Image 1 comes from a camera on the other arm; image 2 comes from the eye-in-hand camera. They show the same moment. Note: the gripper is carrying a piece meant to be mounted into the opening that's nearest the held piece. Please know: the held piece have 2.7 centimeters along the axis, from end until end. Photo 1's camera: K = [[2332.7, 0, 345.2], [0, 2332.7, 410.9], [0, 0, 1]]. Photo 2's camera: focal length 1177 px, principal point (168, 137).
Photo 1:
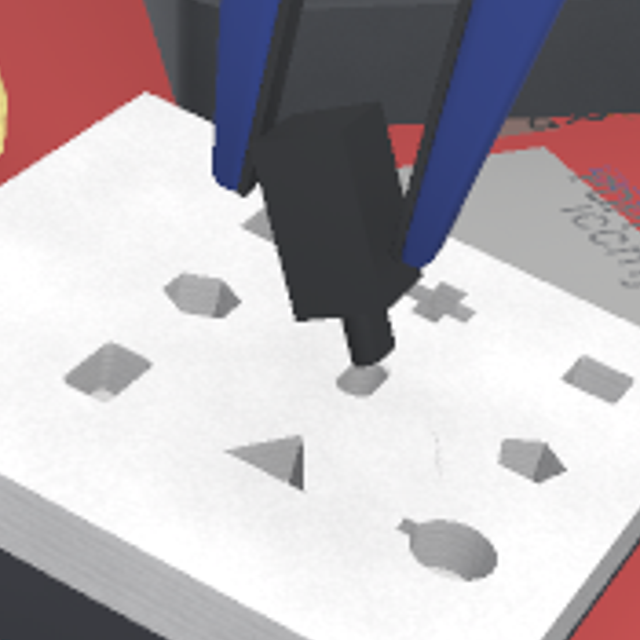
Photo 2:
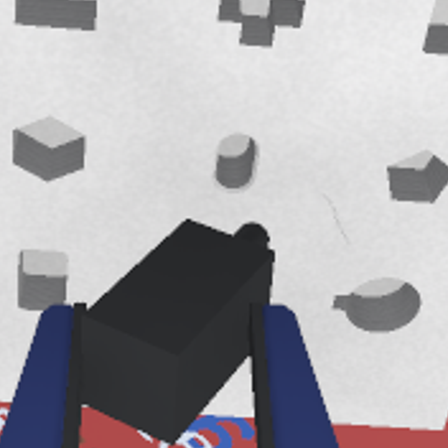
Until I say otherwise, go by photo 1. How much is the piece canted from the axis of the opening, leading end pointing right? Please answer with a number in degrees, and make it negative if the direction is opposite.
+29
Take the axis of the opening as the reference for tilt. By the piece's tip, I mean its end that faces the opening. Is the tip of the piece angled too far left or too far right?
Too far right
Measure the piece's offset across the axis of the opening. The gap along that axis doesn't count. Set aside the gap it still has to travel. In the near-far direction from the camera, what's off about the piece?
It's too near the camera.
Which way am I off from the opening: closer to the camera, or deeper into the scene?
Closer to the camera.
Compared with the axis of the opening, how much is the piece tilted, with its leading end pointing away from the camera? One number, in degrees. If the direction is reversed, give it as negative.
-14
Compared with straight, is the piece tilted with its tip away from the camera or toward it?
It's tilted with its tip toward the camera.
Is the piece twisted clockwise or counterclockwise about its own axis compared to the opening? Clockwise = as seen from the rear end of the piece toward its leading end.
Counterclockwise
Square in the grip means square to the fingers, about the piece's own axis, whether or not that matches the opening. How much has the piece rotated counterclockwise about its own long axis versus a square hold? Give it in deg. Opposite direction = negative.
-3
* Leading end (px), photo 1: (374, 355)
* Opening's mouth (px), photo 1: (362, 375)
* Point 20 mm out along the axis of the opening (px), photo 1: (404, 231)
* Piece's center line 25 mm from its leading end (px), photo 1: (319, 138)
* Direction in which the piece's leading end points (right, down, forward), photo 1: [0.24, 0.92, 0.32]
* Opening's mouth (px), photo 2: (235, 164)
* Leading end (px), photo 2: (254, 247)
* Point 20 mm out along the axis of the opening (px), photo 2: (245, 282)
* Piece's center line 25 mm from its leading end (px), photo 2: (137, 370)
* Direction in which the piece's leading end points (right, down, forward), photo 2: [0.52, -0.41, 0.75]
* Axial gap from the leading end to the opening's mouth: 7.6 mm
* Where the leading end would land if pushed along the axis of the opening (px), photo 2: (250, 205)
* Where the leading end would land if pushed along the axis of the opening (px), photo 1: (358, 409)
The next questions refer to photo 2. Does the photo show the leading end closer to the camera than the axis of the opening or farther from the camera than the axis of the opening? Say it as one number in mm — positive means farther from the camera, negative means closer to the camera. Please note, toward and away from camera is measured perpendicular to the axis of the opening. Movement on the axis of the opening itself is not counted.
+6.4
